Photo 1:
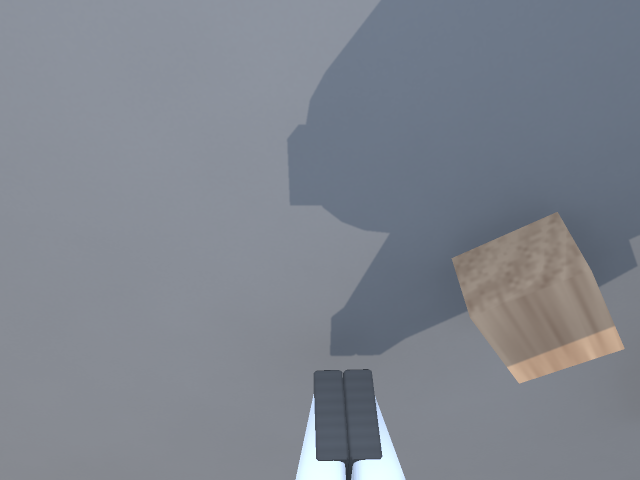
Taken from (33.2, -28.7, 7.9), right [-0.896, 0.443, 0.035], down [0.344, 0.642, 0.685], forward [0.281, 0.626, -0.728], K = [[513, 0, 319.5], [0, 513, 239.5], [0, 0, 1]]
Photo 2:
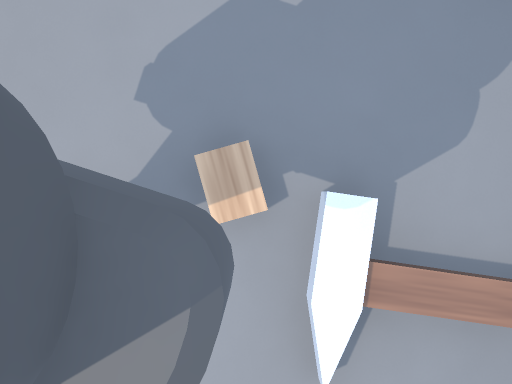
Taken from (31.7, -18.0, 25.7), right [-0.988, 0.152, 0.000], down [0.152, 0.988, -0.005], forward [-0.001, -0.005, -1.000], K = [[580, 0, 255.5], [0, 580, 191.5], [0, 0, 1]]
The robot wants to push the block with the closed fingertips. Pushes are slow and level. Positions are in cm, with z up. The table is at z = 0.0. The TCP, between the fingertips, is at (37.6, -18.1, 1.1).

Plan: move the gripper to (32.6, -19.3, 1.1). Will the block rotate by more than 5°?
Yes.

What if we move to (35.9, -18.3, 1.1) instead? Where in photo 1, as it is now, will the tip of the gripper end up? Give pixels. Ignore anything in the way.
(402, 365)
